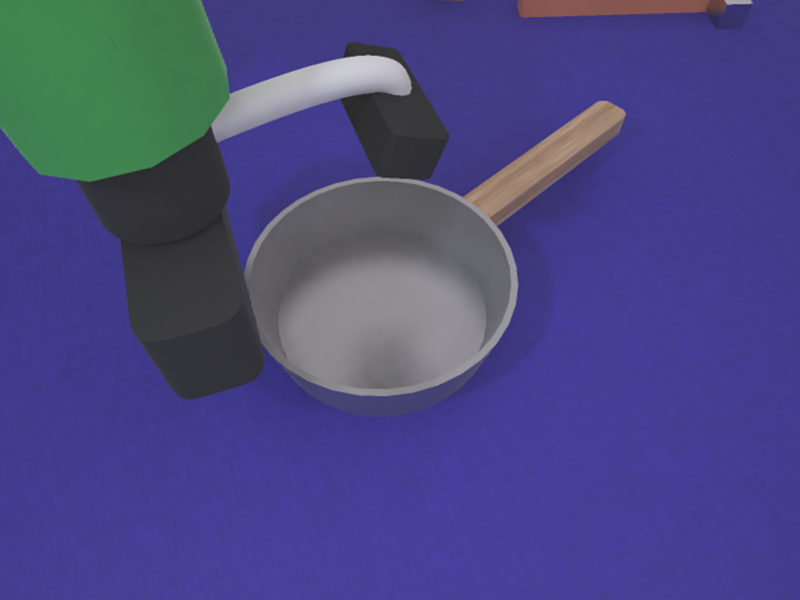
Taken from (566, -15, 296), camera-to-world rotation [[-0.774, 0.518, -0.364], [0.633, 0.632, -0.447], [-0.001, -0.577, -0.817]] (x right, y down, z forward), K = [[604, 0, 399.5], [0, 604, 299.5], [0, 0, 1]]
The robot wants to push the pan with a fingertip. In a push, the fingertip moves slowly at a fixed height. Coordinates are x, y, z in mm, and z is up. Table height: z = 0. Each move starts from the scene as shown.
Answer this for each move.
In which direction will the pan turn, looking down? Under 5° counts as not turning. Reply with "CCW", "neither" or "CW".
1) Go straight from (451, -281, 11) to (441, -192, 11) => neither
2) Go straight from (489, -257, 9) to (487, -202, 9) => CCW
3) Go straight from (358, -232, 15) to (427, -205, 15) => CCW
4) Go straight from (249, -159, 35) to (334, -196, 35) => CCW
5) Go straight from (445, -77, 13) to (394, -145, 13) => CCW
